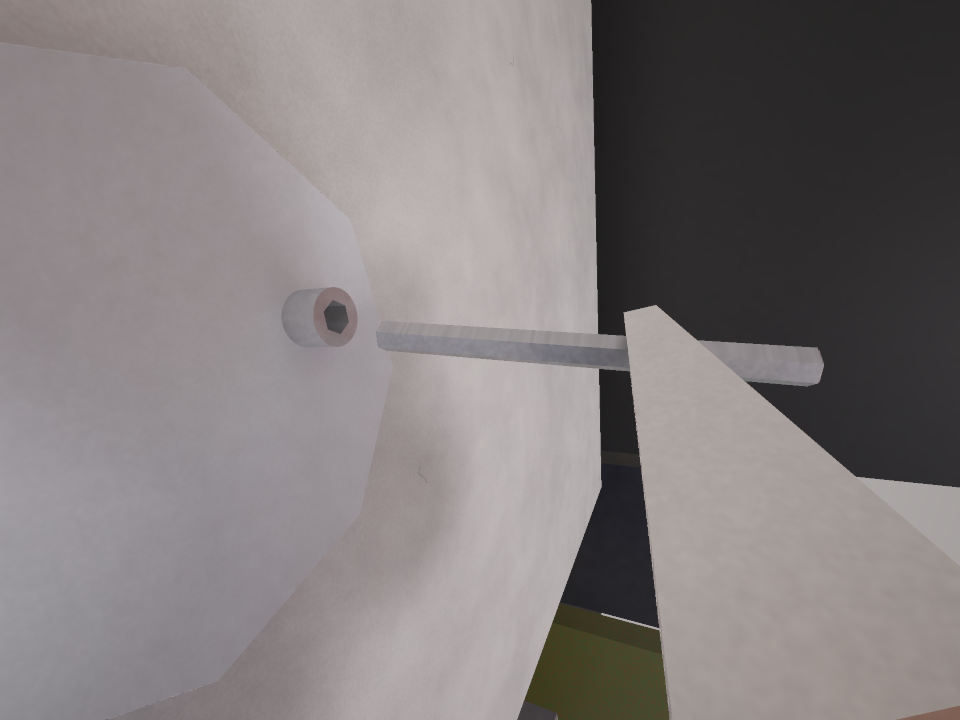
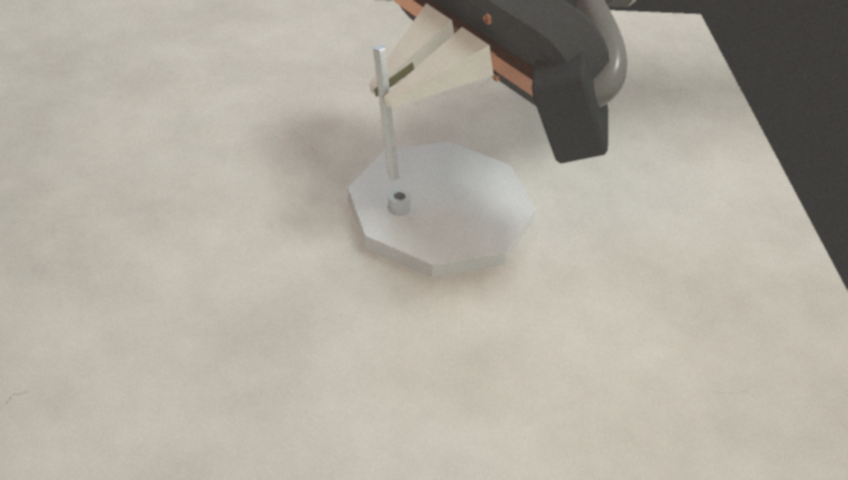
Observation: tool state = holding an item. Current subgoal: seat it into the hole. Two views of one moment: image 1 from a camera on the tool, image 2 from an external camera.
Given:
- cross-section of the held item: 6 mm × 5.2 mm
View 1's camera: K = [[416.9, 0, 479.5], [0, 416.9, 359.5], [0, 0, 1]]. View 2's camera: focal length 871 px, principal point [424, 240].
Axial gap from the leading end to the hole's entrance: 8 mm
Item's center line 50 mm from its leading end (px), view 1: [664, 356]
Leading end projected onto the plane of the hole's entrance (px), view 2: [393, 190]
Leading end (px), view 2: [393, 178]
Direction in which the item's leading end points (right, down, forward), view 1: [-0.96, -0.08, 0.28]

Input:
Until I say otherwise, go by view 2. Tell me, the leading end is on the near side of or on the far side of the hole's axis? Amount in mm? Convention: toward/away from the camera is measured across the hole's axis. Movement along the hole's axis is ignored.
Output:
Far side, 4 mm

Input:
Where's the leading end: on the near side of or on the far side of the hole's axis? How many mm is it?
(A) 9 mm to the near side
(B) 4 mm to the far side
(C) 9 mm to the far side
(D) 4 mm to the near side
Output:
B

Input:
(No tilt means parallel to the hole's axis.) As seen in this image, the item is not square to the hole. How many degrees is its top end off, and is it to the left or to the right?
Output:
8 degrees, to the left
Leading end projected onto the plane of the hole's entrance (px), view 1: [351, 336]
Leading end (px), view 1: [382, 335]
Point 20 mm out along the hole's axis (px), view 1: [424, 313]

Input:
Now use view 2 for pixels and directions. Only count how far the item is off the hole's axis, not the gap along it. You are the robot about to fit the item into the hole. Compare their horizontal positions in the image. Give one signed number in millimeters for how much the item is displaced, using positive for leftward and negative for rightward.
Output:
+3 mm

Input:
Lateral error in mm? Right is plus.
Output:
-3 mm
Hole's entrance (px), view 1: [336, 317]
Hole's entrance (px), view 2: [399, 196]
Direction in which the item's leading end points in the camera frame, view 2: [0.07, 0.78, 0.62]
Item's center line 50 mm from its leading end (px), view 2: [383, 88]
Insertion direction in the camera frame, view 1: [-0.90, -0.01, 0.43]
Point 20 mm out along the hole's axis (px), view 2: [401, 164]

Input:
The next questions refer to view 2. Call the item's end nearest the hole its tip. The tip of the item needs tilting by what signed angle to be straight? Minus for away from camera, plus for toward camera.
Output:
-5°

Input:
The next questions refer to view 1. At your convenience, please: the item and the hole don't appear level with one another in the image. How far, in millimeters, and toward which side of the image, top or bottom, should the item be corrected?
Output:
Toward the top, 4 mm

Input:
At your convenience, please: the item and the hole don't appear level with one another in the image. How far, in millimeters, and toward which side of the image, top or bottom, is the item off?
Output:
Toward the bottom, 4 mm
